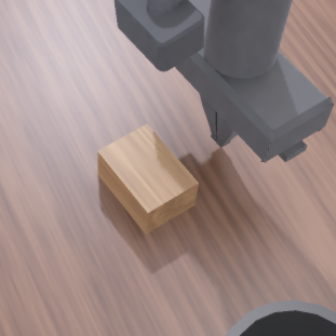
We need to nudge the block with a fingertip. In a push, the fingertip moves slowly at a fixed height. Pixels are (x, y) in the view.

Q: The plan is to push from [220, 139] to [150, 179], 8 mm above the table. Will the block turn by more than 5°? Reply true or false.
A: false
